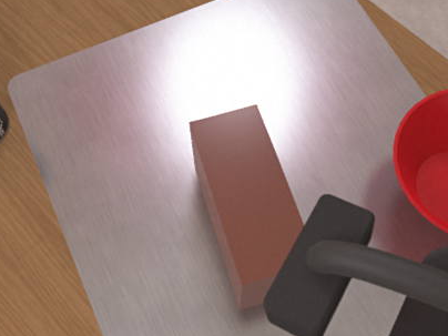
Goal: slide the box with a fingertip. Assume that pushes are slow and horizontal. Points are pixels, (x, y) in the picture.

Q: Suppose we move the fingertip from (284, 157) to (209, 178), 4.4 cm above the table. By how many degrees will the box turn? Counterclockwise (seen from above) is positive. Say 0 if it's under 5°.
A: 37
